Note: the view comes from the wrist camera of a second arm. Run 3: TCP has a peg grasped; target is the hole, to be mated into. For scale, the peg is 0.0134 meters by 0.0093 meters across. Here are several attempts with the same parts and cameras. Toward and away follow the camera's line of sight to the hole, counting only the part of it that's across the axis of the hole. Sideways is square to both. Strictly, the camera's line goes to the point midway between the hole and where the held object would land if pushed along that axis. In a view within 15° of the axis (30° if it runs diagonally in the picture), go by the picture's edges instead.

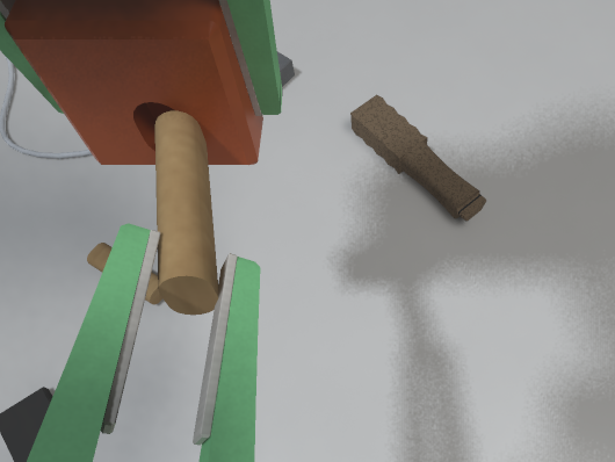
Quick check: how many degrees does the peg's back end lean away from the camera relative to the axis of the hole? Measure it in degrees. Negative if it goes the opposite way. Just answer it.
-6.5
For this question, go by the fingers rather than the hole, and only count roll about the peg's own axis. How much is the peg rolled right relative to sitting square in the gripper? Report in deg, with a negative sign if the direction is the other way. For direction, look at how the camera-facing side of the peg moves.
-29.6
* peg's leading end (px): (181, 137)

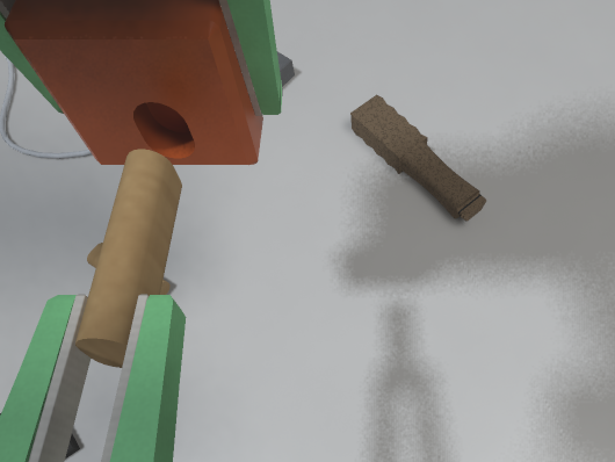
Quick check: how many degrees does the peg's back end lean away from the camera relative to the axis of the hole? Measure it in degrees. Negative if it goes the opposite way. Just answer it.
0.0
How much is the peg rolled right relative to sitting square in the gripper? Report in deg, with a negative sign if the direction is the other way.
0.0
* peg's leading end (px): (155, 173)

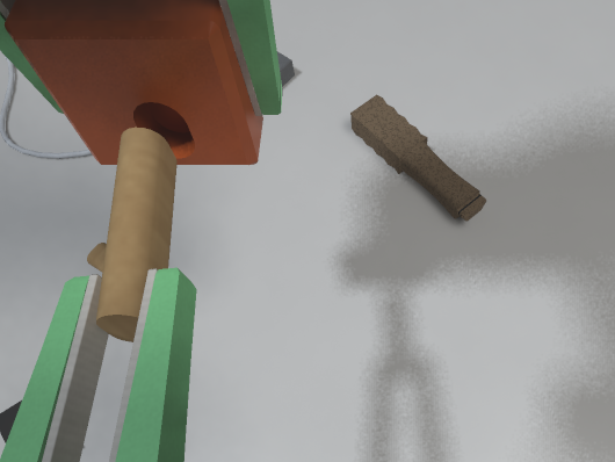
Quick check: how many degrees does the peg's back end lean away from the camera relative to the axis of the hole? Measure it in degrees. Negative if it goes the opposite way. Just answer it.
0.9
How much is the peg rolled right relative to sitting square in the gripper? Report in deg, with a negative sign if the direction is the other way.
8.8
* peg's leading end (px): (150, 151)

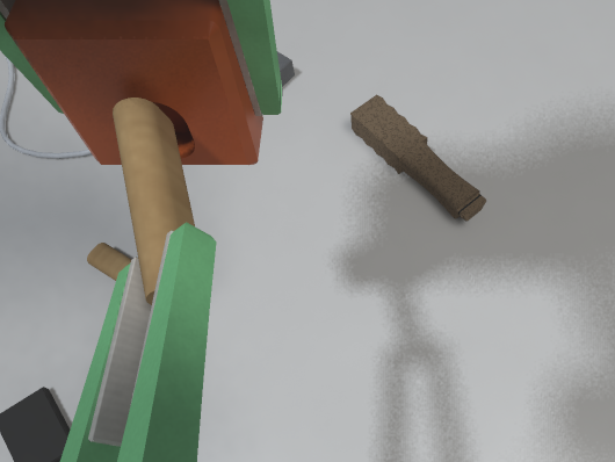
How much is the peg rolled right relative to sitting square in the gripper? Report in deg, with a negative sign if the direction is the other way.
26.2
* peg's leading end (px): (144, 121)

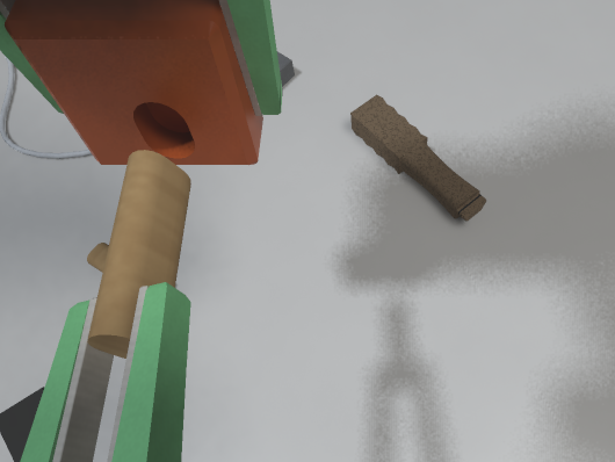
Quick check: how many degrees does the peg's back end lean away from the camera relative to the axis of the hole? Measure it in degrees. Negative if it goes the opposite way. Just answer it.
0.3
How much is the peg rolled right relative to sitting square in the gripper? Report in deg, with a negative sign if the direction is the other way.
-11.0
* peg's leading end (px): (160, 172)

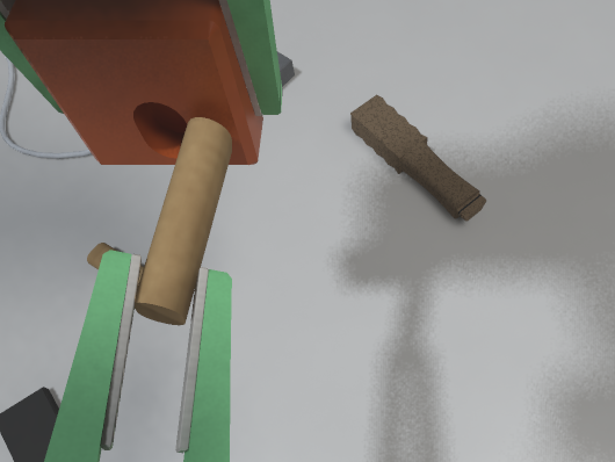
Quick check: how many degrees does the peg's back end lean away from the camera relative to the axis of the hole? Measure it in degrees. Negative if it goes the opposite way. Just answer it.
11.8
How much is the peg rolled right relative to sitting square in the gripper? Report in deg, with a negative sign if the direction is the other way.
-11.5
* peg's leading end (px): (210, 138)

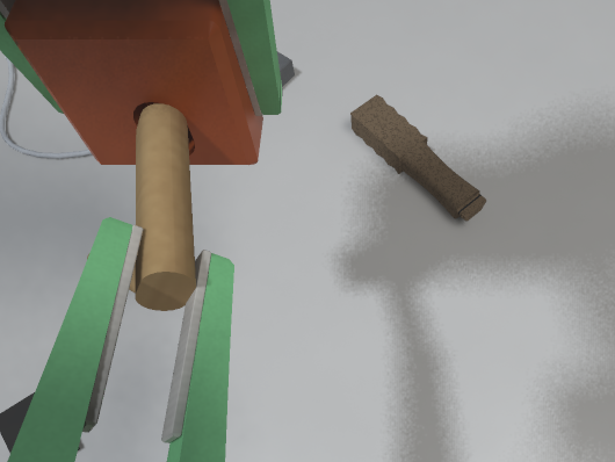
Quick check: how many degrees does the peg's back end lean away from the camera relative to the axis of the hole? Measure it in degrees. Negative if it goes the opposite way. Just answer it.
-5.9
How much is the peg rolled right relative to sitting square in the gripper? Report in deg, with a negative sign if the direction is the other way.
-2.4
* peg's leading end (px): (161, 130)

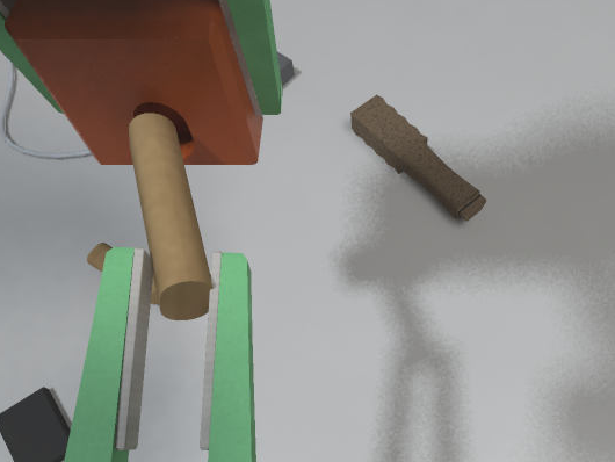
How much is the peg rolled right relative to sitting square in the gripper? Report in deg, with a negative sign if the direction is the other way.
14.5
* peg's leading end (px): (153, 139)
